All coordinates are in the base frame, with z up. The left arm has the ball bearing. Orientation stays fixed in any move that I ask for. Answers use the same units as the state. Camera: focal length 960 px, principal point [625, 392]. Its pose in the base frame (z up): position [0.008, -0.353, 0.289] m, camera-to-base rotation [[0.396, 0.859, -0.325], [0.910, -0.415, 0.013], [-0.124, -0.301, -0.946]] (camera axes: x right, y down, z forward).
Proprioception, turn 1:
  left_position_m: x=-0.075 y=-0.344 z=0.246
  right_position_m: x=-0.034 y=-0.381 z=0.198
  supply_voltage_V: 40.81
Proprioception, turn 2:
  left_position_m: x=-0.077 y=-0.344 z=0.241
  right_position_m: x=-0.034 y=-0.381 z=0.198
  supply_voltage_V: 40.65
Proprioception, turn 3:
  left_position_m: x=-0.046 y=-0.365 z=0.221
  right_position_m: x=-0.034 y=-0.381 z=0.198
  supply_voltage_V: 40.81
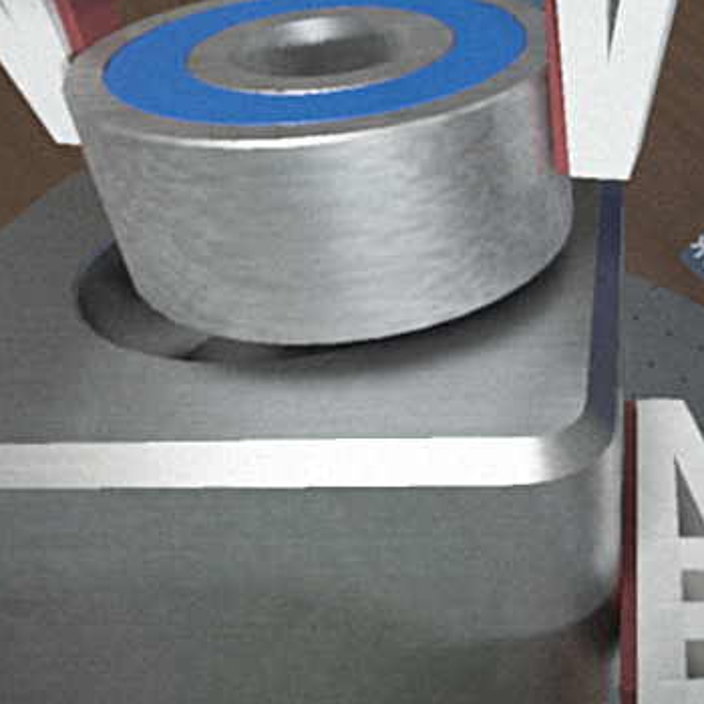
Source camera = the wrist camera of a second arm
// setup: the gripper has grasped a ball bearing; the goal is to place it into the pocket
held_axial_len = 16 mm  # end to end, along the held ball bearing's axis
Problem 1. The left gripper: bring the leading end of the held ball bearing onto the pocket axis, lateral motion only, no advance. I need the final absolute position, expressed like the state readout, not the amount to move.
x=-0.049 y=-0.370 z=0.221
